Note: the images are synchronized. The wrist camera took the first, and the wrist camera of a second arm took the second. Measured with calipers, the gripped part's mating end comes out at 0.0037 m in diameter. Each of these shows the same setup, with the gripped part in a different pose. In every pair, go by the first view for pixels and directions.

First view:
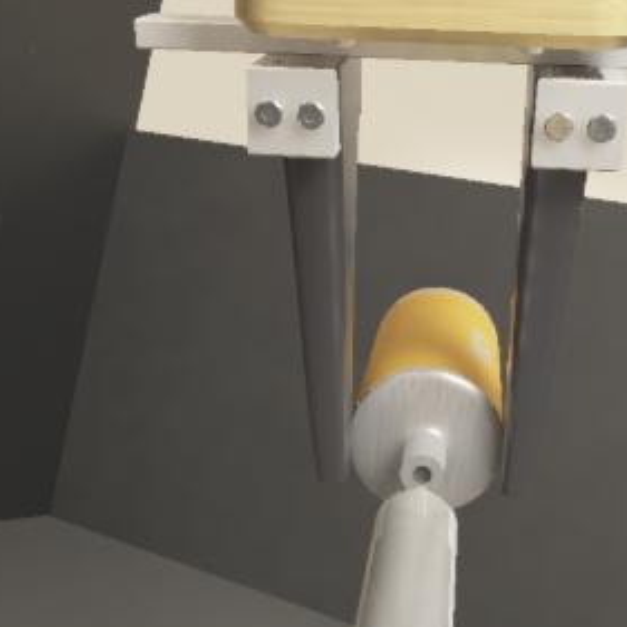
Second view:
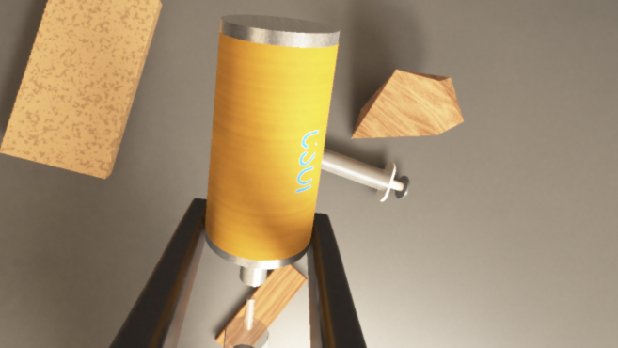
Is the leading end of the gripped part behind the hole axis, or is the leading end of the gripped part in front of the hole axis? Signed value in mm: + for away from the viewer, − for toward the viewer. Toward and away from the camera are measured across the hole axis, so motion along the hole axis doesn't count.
0
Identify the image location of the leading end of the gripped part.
[420, 492]
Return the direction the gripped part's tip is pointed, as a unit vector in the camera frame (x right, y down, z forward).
[0.06, -0.31, 0.95]

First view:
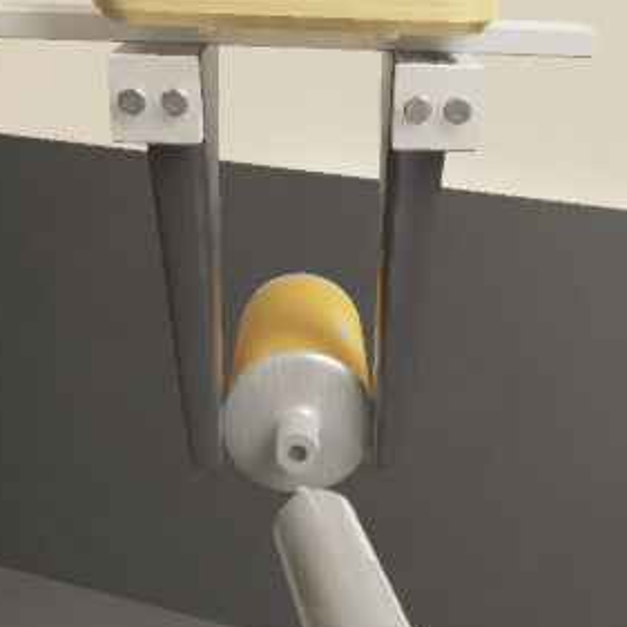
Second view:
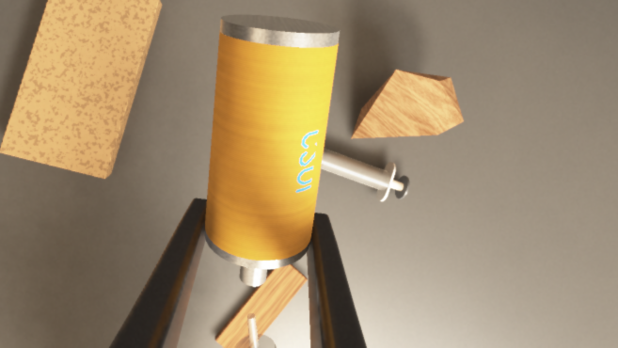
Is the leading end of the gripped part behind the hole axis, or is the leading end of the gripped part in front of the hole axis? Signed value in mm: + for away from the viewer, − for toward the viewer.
1
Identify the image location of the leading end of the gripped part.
[301, 492]
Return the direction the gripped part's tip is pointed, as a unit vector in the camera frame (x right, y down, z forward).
[-0.27, -0.31, 0.91]

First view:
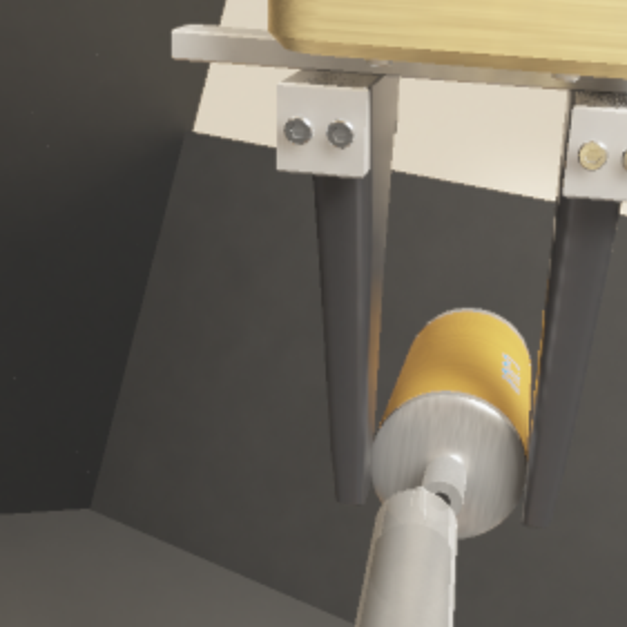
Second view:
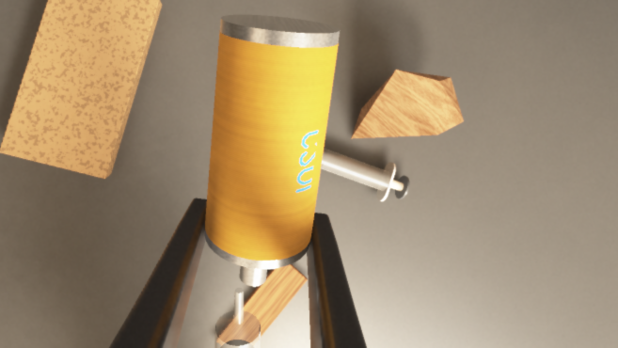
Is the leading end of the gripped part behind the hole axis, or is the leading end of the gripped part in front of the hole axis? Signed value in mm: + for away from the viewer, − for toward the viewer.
-3
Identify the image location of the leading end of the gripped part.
[420, 492]
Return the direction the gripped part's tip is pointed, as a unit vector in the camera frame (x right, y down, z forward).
[0.06, -0.31, 0.95]

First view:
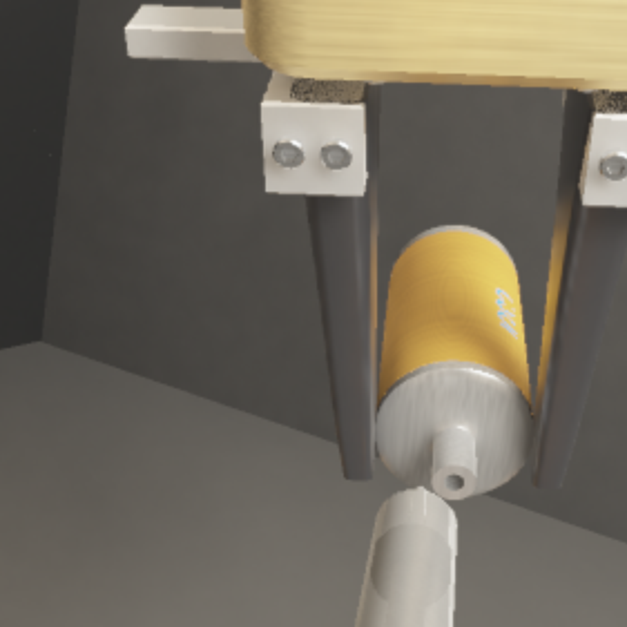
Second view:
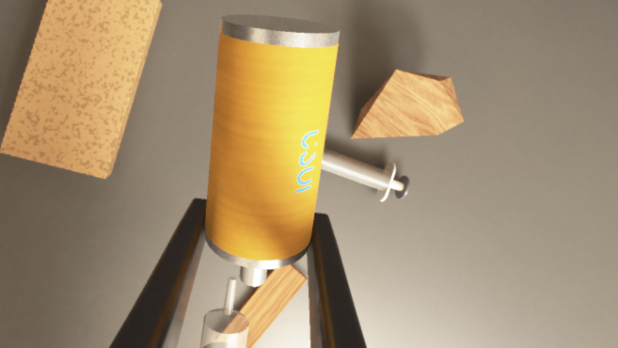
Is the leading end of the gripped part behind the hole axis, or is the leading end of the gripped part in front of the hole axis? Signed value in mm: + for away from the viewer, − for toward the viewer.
1
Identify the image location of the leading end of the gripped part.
[420, 492]
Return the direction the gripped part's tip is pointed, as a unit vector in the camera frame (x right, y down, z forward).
[0.06, -0.31, 0.95]

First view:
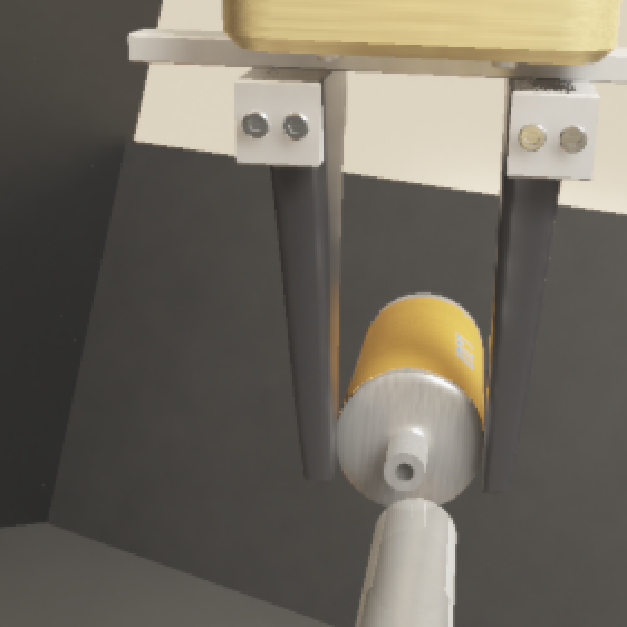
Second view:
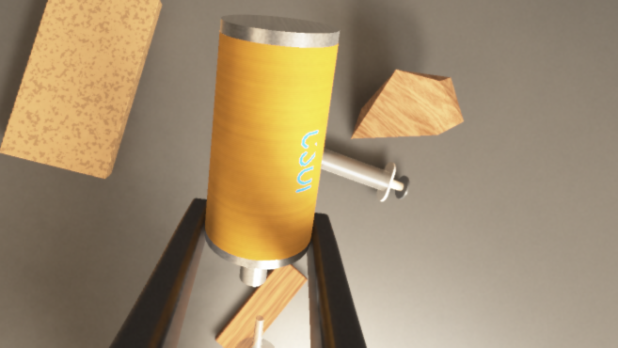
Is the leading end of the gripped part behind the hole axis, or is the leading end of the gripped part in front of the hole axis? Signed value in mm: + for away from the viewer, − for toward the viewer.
-1
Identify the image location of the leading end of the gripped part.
[419, 503]
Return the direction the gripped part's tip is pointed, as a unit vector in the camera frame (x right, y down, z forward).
[0.06, -0.27, 0.96]

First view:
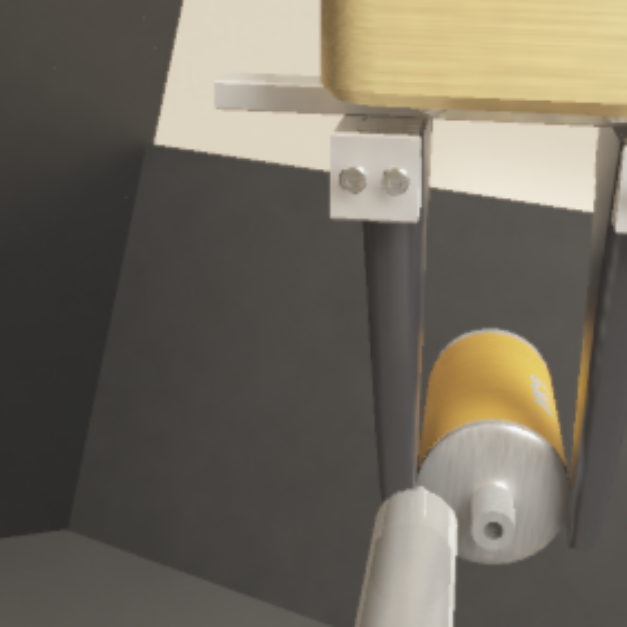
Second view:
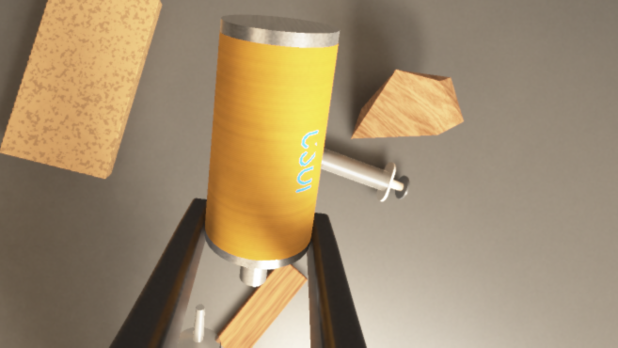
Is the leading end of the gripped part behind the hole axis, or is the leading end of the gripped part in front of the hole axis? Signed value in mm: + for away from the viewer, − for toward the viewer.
-12
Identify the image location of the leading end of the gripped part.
[420, 492]
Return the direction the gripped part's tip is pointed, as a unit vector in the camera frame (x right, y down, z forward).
[0.06, -0.31, 0.95]
